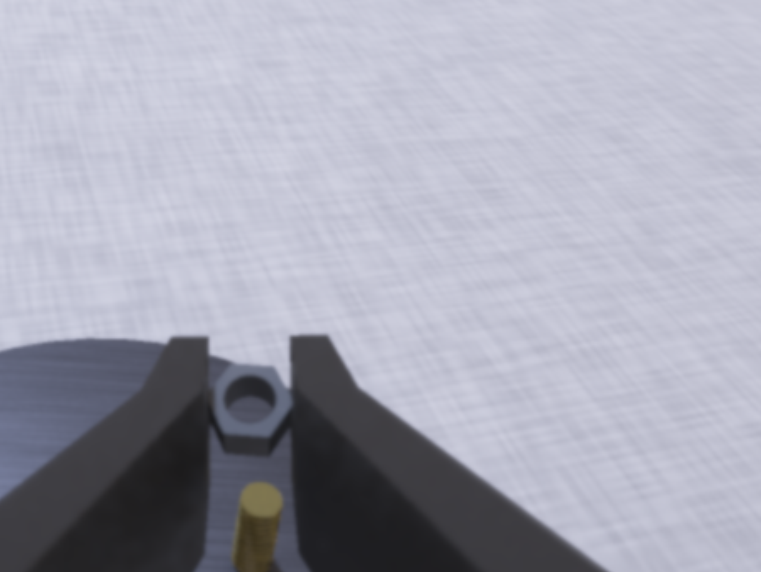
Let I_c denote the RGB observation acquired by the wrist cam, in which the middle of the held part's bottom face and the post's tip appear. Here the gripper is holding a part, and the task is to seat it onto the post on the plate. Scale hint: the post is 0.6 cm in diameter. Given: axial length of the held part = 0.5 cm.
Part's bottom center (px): (250, 420)
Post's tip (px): (261, 498)
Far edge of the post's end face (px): (264, 481)
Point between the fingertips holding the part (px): (250, 407)
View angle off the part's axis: 30°
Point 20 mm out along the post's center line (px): (280, 387)
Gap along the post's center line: 16 mm
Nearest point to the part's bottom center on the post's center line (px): (276, 410)
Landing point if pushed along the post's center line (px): (236, 509)
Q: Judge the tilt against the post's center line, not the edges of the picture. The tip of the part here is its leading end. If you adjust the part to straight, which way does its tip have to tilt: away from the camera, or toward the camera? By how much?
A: Toward the camera, 15 degrees
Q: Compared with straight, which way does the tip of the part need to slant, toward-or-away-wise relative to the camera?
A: Toward the camera
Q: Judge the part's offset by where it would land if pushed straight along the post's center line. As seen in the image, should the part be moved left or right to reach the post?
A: Right
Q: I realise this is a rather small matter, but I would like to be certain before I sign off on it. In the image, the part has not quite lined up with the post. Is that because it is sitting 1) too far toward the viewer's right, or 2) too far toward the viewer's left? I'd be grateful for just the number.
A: 2
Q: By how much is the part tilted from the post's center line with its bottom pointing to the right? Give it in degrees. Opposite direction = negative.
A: 5
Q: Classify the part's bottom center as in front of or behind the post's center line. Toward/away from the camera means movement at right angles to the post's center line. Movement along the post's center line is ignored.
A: In front
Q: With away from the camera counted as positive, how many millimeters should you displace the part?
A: 3 mm
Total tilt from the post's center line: 15°
